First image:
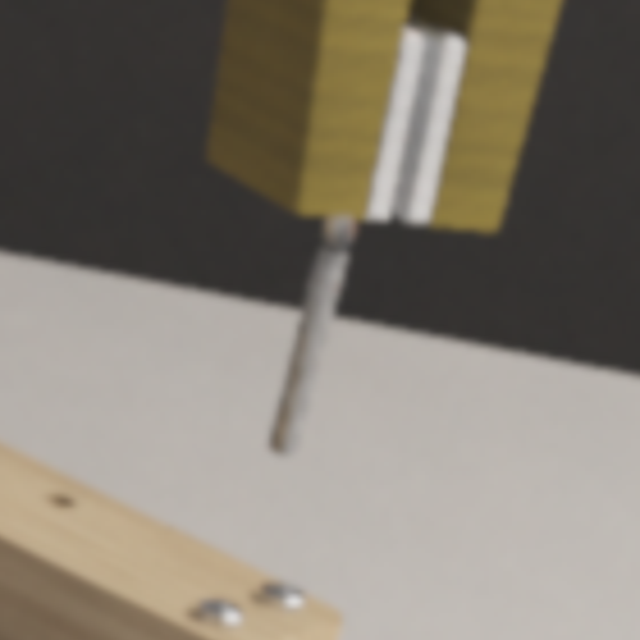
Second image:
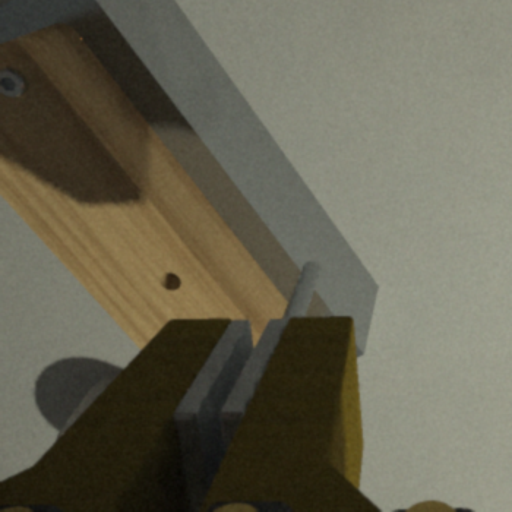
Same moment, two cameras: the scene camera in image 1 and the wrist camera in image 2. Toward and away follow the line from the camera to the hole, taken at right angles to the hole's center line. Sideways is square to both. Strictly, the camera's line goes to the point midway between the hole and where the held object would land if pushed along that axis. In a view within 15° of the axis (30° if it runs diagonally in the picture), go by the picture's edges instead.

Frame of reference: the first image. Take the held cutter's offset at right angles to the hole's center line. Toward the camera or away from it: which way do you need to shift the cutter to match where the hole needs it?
Toward
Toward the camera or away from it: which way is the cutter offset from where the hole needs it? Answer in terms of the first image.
Away
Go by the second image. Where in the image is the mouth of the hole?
[170, 281]
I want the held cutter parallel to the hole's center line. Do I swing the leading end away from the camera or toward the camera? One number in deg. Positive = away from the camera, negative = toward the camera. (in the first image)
0
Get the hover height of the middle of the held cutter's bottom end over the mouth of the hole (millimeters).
4.8
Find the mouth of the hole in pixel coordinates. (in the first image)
[58, 500]
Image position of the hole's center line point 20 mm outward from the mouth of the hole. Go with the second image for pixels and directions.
[118, 353]
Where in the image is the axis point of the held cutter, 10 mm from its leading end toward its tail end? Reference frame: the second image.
[299, 301]
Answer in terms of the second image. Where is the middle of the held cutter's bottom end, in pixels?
[312, 267]
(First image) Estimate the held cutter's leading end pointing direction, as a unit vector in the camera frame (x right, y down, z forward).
[-0.23, 0.95, 0.22]
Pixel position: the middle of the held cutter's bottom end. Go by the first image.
[281, 451]
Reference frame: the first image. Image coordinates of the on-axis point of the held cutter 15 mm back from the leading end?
[316, 315]
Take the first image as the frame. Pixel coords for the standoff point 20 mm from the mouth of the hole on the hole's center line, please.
[104, 314]
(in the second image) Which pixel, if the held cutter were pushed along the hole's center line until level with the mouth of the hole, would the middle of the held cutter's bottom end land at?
[318, 253]
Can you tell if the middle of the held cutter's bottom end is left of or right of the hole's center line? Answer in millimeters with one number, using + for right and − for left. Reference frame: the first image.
+20.7
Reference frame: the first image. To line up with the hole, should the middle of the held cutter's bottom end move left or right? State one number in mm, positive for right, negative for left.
-20.7
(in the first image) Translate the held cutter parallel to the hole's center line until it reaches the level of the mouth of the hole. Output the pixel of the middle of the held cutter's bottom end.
[270, 495]
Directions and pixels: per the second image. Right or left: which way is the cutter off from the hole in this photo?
It's off to the right.
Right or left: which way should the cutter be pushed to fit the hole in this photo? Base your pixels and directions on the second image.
It should be pushed to the left.
